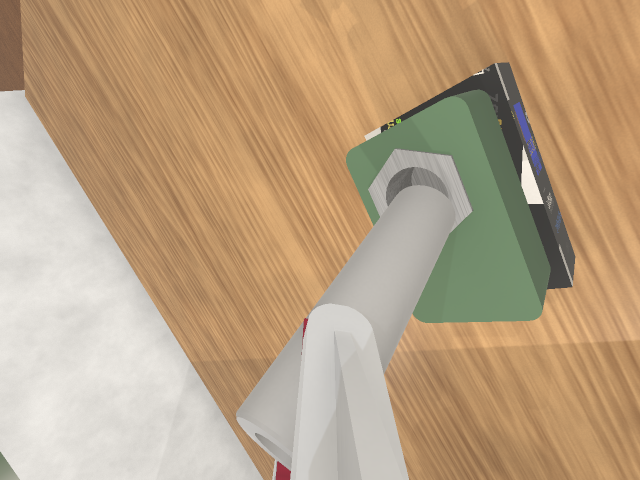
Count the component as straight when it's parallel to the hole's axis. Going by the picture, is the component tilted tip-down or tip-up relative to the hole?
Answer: tip-up
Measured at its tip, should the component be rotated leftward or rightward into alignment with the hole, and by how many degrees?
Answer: Rightward, 5°
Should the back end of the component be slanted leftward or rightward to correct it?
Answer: It should be slanted leftward.
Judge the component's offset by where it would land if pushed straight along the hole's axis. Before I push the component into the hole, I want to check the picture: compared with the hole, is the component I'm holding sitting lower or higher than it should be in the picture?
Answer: lower
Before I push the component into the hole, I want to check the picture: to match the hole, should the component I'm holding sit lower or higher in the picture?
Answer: higher
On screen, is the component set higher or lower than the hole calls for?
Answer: lower
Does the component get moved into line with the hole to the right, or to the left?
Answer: left
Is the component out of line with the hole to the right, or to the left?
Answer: right
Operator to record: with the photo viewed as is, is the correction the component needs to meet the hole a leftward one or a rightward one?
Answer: Leftward
